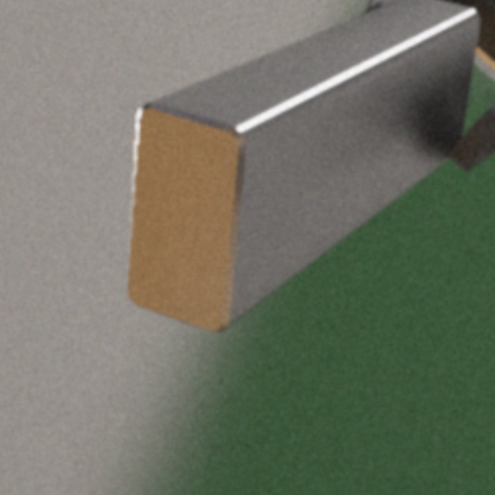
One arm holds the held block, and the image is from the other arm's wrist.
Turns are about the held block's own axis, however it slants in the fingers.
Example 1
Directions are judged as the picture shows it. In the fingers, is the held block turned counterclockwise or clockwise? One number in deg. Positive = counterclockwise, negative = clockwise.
28
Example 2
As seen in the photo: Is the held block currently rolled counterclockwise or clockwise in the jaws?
Counterclockwise
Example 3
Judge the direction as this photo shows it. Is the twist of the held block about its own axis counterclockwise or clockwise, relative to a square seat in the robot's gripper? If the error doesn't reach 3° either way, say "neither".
Counterclockwise
